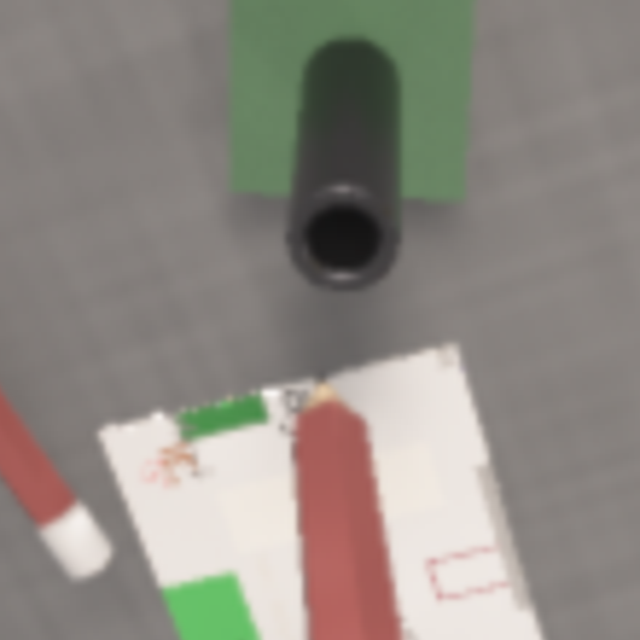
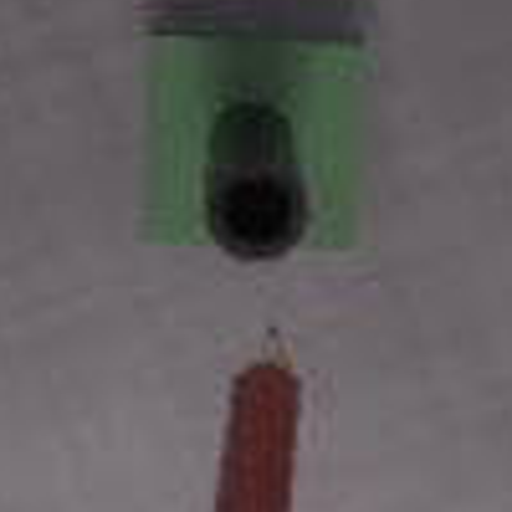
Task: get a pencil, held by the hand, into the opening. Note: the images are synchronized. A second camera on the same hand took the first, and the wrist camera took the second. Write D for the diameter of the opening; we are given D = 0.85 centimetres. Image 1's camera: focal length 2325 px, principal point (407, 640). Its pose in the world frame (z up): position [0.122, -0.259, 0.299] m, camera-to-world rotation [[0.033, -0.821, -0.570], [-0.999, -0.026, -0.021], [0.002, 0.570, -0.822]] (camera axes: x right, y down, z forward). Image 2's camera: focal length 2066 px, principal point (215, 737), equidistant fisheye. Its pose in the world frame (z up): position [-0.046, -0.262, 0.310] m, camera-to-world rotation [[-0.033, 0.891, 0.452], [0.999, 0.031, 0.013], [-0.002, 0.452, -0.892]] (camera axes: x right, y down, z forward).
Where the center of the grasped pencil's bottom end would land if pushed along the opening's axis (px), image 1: (332, 210)
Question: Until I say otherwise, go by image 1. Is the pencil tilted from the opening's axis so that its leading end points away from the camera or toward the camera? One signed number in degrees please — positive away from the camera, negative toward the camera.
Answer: 9.9
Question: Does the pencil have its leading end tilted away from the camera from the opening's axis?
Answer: Yes
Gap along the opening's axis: 40 mm
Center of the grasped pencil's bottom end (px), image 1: (322, 382)
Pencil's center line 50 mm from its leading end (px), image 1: (348, 589)
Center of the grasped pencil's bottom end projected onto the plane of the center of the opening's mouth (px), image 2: (265, 242)
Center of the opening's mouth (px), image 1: (343, 241)
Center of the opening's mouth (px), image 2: (256, 212)
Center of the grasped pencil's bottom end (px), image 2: (273, 328)
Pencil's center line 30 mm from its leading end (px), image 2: (258, 464)
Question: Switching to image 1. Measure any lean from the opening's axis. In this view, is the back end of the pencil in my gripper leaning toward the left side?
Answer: No
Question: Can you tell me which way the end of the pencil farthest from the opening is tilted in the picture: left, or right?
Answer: Right
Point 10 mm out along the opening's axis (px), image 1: (341, 281)
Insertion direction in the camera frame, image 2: [0.00, -0.45, 0.89]
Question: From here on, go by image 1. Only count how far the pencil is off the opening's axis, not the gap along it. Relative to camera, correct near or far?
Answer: Far
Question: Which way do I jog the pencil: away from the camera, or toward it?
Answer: away
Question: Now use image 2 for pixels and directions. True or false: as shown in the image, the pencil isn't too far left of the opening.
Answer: True
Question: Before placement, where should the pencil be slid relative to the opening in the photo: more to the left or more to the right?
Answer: It should be slid more to the left.
